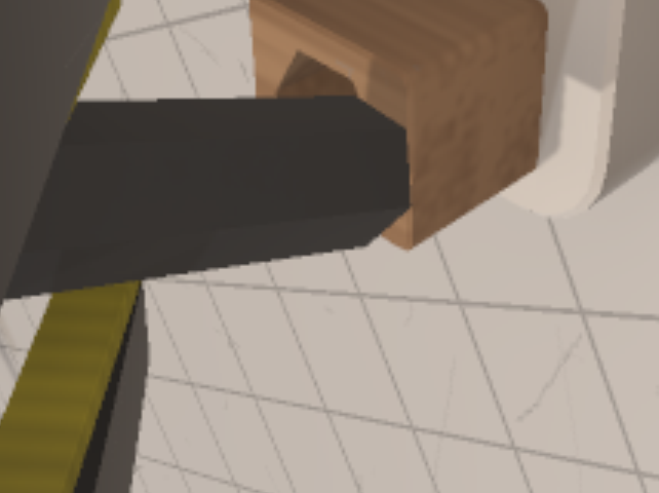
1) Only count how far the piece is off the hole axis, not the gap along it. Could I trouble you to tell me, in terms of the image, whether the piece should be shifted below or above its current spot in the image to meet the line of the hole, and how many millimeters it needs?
Above, 4.6 mm

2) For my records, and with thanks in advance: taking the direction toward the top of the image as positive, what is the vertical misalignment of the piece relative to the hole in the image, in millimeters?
-4.6 mm

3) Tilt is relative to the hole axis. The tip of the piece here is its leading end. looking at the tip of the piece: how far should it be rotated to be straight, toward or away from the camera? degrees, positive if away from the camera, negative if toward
-14.7°

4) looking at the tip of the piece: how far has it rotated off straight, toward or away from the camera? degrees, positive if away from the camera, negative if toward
+14.7°

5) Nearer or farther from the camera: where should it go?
farther

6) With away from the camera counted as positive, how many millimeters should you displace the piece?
8.5 mm

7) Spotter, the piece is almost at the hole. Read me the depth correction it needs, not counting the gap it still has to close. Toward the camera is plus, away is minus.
-8.5 mm

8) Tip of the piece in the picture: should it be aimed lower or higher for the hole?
higher

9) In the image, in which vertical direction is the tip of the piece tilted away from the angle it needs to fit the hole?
Down
